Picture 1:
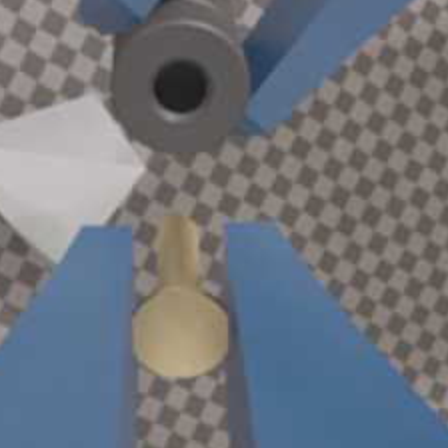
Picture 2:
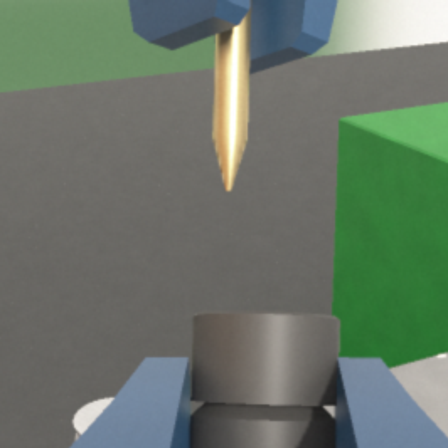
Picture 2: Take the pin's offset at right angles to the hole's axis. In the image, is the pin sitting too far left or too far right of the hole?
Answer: Left
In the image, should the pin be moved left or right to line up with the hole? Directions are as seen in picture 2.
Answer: Right
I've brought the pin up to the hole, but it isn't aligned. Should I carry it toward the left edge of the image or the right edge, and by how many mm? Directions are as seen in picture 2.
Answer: The right edge, 5.8 mm
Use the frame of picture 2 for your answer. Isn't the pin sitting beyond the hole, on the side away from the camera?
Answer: Yes
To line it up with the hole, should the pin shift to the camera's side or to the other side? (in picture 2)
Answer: the camera's side
